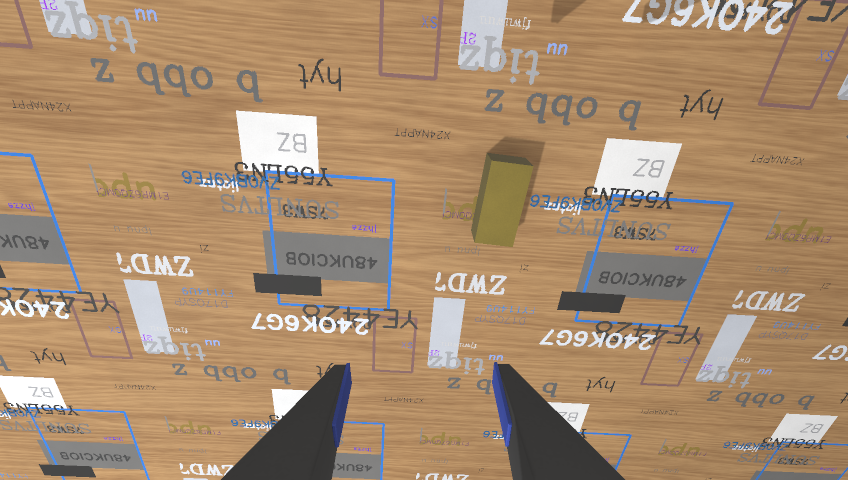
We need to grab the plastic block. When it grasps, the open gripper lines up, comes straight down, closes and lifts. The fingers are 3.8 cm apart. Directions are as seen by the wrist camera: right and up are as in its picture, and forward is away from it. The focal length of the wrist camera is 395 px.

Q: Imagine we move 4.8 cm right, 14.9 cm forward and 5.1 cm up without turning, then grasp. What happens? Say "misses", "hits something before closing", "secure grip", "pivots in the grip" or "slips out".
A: secure grip

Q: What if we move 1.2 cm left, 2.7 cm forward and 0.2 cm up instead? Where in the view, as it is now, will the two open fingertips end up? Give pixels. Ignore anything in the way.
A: [328, 338] and [442, 338]

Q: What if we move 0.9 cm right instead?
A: [384, 372] and [525, 372]

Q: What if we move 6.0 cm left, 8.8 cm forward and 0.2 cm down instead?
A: [262, 317] and [340, 317]

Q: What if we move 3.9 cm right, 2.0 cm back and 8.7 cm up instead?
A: [513, 3] and [686, 3]

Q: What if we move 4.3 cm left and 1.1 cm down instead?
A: [190, 414] and [332, 413]

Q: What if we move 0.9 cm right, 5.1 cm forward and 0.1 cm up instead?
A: [398, 327] and [493, 327]

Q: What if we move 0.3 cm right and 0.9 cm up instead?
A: [363, 338] and [505, 337]
